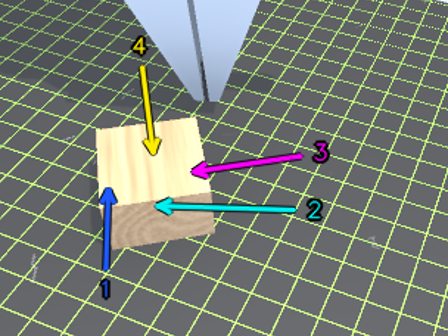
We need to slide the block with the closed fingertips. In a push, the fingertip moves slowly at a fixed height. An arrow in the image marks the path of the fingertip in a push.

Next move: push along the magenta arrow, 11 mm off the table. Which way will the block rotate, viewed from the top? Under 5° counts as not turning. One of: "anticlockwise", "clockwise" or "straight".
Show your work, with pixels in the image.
The push goes from (300, 156) to (193, 171).
In the image, it goes mostly left.
The center of mass is at (155, 181).
The push's line passes through the center of mass.
Pushing left, through the center of mass, slides it with almost no turn.
Answer: straight
